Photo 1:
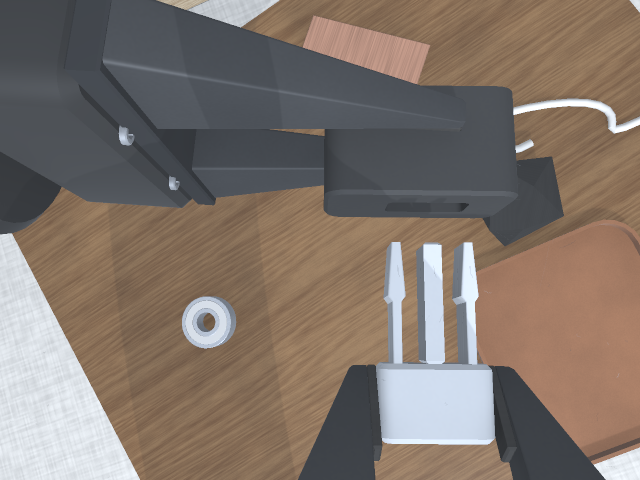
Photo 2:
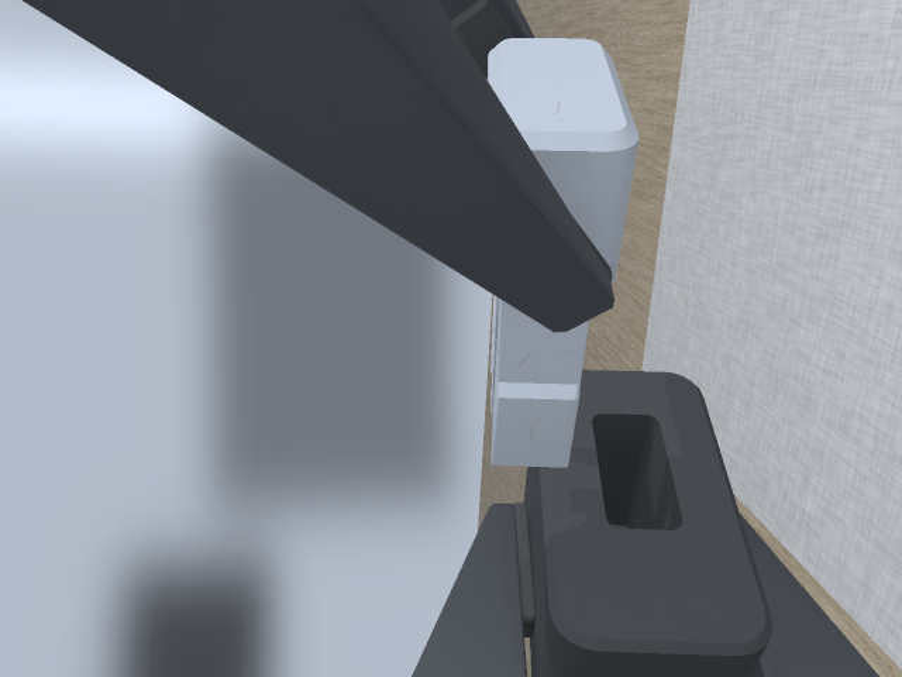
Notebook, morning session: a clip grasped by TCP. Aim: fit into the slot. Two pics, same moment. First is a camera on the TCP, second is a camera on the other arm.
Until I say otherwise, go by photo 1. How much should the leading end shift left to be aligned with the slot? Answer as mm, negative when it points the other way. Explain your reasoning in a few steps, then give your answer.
Leading end at (428, 245), slot at (426, 207)
Gap along the axis ≈ 11.4 mm
Pushed straight in, it lands at (426, 191)
Its miss has a component of 1.1 px right
Scale that way ≈ 4.68 px/mm
Offset = 1.1 / 4.68 = 0.2 mm
=> +0.2

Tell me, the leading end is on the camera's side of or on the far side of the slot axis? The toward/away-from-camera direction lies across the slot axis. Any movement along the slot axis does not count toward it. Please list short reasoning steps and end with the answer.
Photo 1: leading end at (428, 245), slot at (426, 207)
Photo 2: leading end at (526, 412), slot at (634, 467)
Let g be the gap along the axis, d the offset away from photo 1's camera, and s the offset to the right in photo 1
s ≈ 0.2 mm
In photo 1 it looks 7.7 mm out along the axis: 0.97 g + 0.24 d = 7.7
In photo 2 it looks -12.5 mm across the axis (right is positive): 0.88 d - 0.48 s = -12.5
Solving: g = 11.4 mm, d = -14.1 mm
=> Camera's side

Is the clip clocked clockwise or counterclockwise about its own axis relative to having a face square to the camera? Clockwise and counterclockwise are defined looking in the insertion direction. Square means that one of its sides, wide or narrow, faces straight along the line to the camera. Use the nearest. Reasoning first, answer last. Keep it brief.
Across its leading end, its midline runs from (389, 245) to (467, 246)
Square to the camera, that would run from (388, 246) to (468, 244)
So it's rolled about 11° clockwise
=> Clockwise
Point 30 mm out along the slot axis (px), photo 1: (429, 340)
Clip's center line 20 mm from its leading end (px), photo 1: (430, 346)
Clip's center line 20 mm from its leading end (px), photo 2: (540, 260)
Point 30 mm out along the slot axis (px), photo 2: (681, 261)
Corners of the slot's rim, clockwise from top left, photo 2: (590, 413), (657, 415), (685, 530), (607, 528)
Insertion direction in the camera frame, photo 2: [0.00, 0.77, 0.63]
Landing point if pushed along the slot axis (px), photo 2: (520, 480)

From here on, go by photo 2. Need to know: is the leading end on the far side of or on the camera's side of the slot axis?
Camera's side

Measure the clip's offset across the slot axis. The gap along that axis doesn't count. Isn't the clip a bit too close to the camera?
Yes
